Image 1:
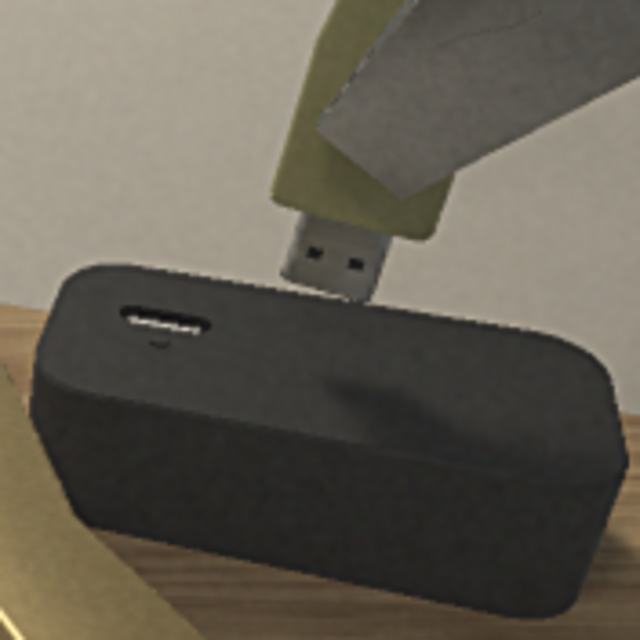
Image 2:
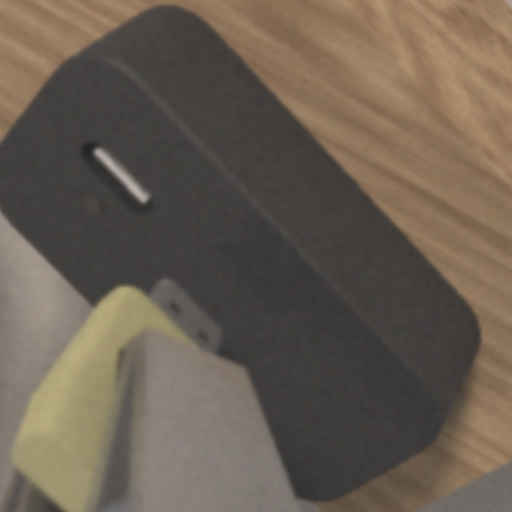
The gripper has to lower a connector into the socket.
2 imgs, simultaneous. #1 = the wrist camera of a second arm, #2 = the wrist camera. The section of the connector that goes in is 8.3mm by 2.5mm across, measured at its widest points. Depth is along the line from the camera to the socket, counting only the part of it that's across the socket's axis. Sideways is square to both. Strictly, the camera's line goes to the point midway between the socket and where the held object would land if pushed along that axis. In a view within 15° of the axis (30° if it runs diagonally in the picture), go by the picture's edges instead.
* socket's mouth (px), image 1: (165, 318)
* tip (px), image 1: (324, 288)
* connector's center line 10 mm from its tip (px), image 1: (359, 185)
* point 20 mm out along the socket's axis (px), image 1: (195, 126)
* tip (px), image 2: (190, 312)
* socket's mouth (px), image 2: (116, 179)
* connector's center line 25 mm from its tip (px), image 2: (98, 475)
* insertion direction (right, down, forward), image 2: [0.39, -0.54, 0.74]
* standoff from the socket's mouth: 5.9 mm
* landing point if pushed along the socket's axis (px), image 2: (217, 280)
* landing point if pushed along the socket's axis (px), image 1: (312, 343)

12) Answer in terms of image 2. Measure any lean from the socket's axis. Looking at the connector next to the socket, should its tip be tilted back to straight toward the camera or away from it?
Its tip should be tilted back toward the camera.

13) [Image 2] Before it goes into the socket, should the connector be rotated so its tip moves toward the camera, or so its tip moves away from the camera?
It should be rotated so its tip moves toward the camera.

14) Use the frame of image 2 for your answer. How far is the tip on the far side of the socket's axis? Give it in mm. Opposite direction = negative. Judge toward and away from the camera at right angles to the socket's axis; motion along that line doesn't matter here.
-0.2

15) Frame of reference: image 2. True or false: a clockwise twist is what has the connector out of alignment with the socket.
True

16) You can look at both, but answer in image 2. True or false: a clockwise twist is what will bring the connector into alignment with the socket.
False
